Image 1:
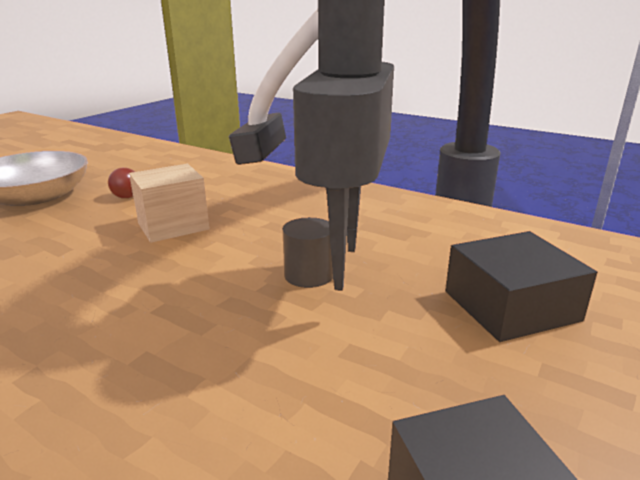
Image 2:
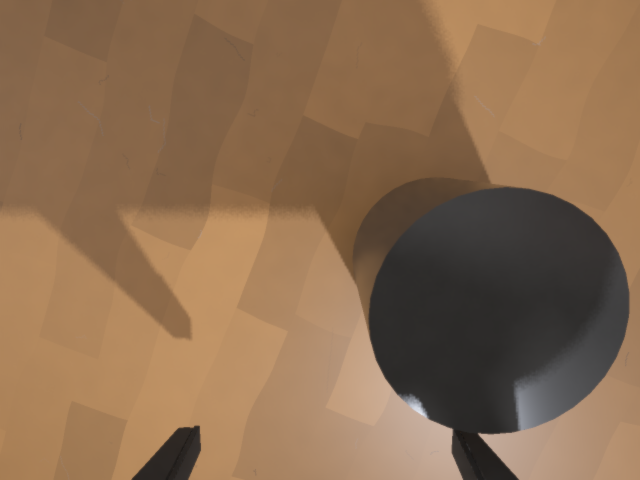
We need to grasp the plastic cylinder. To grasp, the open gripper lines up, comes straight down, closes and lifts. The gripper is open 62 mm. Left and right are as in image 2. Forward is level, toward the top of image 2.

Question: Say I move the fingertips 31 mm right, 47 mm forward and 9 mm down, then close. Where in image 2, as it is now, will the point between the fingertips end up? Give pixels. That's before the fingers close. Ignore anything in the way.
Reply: (452, 244)

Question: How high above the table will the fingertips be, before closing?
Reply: 19 mm

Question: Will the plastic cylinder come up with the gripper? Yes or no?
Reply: Yes

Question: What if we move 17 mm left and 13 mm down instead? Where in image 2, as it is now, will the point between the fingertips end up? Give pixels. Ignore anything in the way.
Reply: (263, 407)
